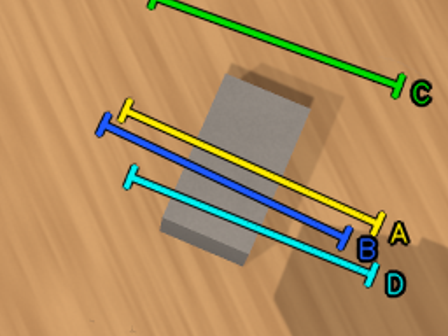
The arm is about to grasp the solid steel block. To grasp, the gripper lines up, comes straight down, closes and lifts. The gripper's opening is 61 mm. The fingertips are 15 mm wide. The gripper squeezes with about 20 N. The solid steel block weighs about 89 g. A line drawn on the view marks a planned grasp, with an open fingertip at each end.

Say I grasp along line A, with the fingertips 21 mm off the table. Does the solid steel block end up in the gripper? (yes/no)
no
